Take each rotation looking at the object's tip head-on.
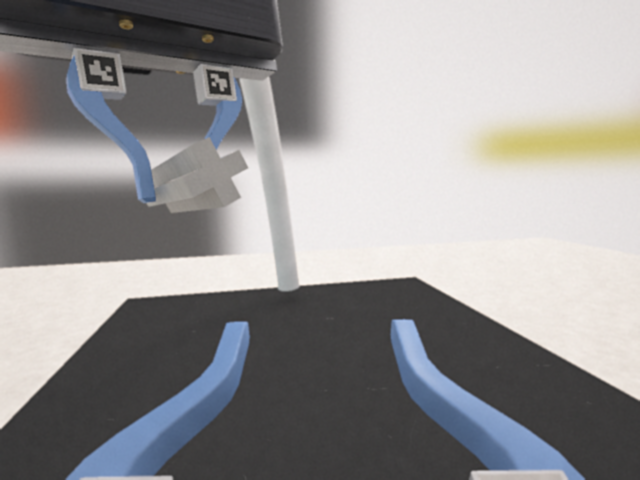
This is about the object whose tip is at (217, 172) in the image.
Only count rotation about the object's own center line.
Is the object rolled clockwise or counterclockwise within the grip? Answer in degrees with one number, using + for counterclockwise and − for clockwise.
+22
